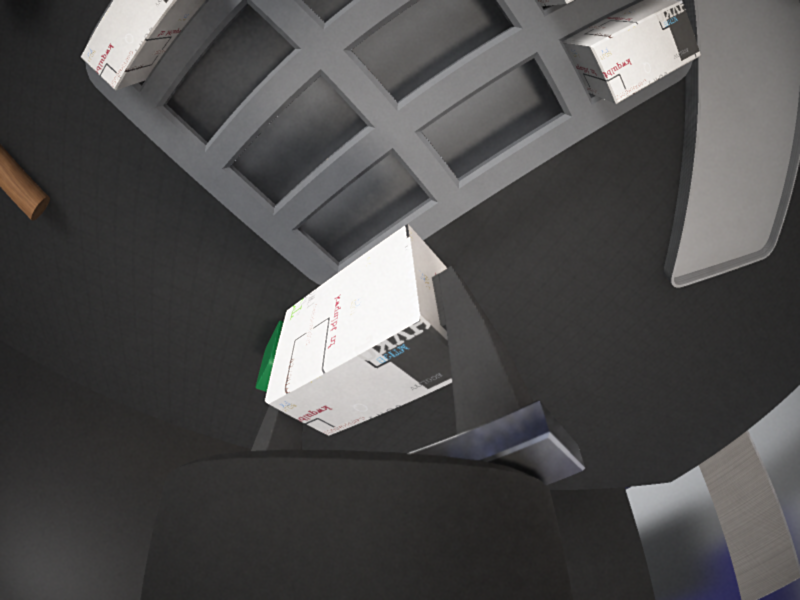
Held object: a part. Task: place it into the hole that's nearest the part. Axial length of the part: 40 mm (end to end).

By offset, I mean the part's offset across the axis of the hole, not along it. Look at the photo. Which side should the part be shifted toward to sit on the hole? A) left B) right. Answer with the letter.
A
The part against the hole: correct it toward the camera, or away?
toward the camera
